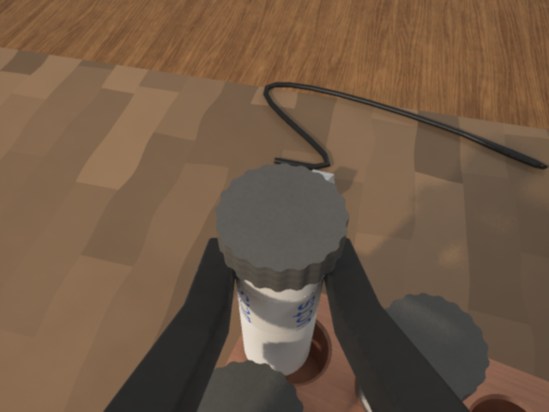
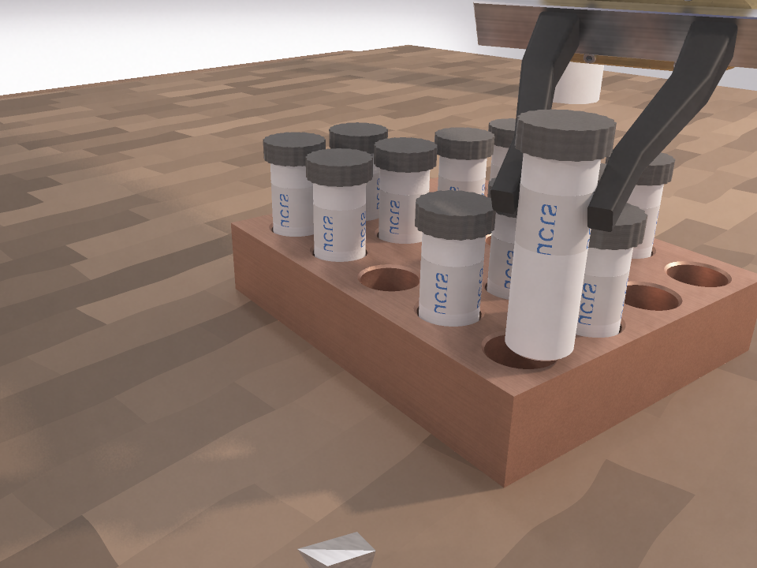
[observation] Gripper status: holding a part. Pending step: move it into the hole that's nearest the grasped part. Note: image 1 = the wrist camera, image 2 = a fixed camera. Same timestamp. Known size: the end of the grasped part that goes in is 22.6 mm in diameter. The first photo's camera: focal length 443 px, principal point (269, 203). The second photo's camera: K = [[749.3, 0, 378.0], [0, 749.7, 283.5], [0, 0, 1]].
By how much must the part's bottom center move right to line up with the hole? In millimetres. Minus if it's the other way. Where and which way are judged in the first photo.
6.0
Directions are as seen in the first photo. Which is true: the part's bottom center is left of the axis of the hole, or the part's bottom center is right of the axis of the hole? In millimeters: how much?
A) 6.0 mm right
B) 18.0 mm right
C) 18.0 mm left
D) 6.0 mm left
D
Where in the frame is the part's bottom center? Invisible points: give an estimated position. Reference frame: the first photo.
(276, 343)
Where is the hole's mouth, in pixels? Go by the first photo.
(294, 346)
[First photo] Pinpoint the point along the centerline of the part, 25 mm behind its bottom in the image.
(278, 313)
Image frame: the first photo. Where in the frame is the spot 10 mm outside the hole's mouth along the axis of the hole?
(295, 335)
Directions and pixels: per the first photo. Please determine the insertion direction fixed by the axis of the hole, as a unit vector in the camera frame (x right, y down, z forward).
[0.00, 0.62, 0.79]
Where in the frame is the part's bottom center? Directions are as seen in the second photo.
(538, 345)
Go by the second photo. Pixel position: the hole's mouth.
(520, 348)
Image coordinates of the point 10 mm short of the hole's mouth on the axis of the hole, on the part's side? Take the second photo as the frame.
(523, 322)
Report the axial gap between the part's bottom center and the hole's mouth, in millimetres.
3.0
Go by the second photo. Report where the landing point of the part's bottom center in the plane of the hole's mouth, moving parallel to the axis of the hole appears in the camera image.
(537, 353)
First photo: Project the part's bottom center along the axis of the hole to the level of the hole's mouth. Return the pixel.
(276, 347)
